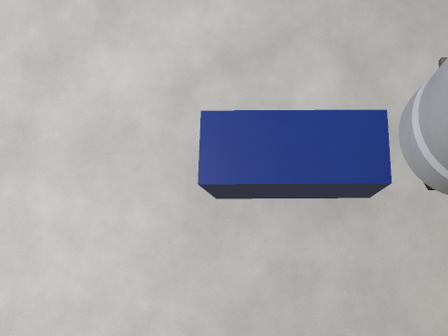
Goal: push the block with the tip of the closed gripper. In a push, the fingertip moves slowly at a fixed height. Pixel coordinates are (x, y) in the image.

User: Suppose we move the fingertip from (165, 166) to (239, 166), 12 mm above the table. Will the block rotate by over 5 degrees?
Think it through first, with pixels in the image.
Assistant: In the image, it goes mostly right.
The center of mass is at (293, 158). Projected to the push's height, it's at (292, 165).
The push's line passes through the center of mass.
Pushing right, through the center of mass, slides it with almost no turn.
Answer: No.
